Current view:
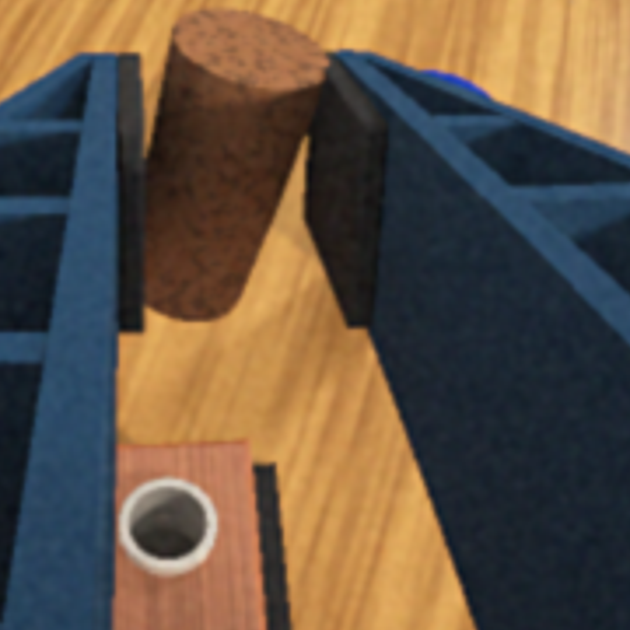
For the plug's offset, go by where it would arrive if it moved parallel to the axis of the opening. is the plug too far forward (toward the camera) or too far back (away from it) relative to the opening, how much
too far forward, 1.6 mm
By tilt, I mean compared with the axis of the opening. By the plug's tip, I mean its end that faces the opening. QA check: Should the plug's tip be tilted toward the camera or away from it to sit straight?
The tip should be tilted 20° away from the camera.
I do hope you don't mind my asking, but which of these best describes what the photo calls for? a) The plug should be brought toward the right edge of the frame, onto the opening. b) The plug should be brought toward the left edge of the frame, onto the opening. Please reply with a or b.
a
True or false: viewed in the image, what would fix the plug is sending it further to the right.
True
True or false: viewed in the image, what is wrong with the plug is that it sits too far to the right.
False
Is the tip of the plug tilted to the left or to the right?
The tip is tilted to the left.
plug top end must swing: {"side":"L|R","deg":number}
{"side":"L","deg":9}
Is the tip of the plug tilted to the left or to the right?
The tip is tilted to the left.
